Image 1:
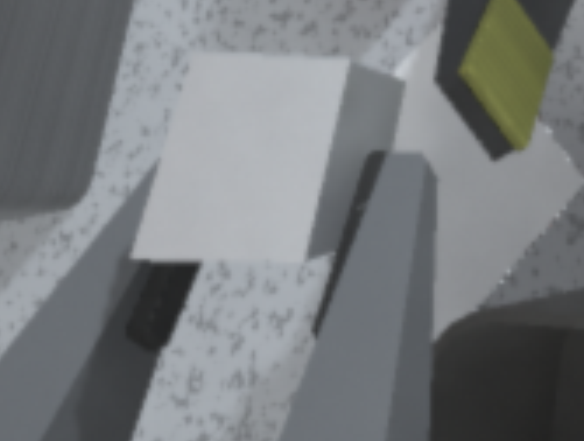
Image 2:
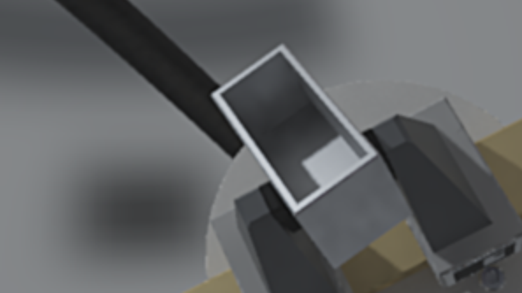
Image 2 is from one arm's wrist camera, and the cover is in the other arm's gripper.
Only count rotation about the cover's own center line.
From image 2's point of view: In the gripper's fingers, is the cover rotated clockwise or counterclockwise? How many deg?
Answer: Counterclockwise, 8.9°
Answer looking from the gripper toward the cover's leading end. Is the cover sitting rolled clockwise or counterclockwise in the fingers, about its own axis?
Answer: Clockwise
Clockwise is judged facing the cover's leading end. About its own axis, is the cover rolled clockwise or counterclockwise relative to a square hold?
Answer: Counterclockwise
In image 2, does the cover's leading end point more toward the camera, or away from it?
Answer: Toward
